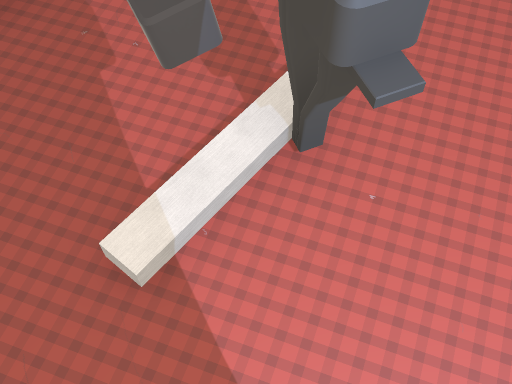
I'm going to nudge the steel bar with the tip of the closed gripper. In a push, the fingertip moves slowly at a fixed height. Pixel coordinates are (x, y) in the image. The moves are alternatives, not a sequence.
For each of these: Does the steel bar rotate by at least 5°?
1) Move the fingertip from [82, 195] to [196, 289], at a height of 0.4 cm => Yes
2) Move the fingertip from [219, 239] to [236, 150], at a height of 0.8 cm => Yes
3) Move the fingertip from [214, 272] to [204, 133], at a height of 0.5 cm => Yes
